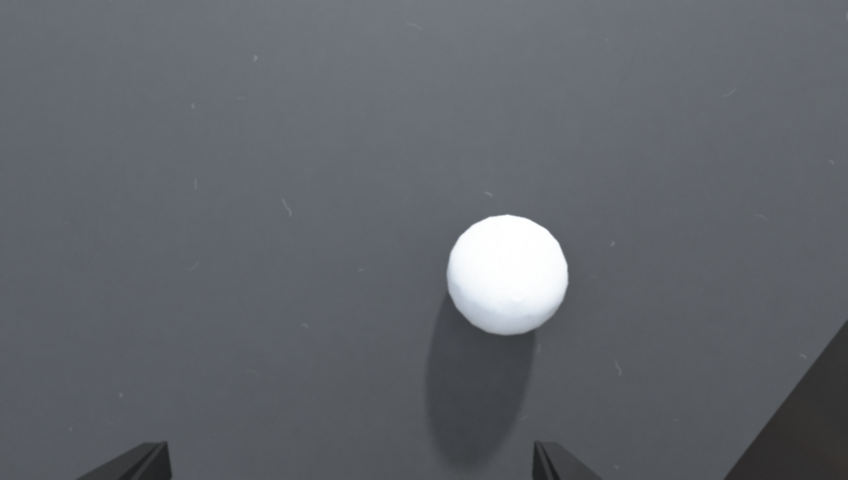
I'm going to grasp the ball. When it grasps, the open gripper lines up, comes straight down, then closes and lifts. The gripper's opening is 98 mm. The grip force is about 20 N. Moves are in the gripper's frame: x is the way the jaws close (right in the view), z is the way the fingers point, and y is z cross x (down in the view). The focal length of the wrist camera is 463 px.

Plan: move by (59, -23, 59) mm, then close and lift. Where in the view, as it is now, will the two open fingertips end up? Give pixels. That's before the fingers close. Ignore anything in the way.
(397, 299) and (653, 299)

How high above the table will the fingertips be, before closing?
65 mm

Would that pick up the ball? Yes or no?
No

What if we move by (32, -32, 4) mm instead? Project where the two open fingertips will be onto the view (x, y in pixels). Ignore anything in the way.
(287, 340) and (657, 341)
